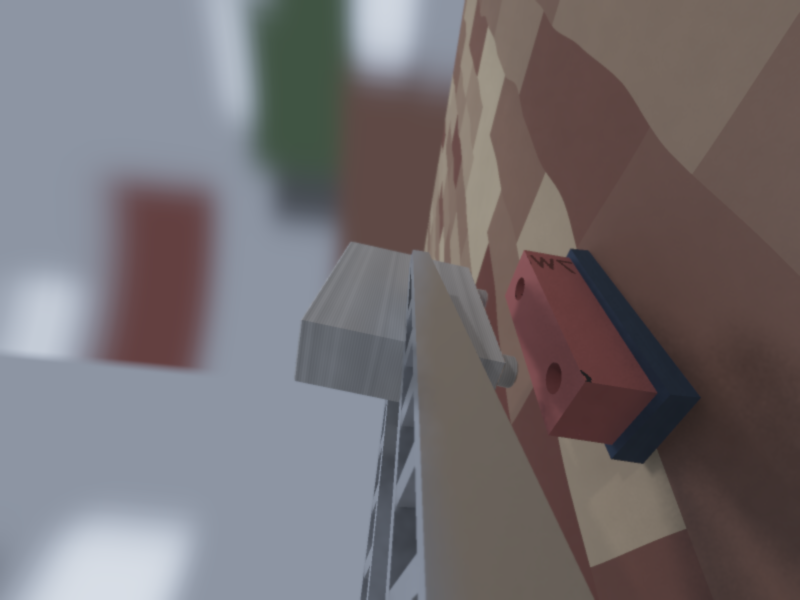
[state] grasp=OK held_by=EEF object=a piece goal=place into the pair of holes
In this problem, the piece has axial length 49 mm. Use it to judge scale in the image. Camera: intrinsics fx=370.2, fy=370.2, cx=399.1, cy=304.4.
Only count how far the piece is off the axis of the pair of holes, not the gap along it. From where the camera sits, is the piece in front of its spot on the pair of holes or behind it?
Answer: in front
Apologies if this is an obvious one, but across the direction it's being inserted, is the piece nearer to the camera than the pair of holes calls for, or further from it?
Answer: nearer
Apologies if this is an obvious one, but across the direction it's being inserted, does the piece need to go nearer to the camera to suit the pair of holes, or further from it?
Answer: further
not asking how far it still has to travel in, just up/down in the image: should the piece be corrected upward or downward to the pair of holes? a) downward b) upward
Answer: b
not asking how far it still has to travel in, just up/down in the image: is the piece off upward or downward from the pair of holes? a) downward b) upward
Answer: a
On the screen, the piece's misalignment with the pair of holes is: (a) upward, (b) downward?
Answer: (b) downward
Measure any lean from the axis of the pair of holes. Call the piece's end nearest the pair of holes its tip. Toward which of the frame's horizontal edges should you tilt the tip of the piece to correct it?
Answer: Toward the top edge
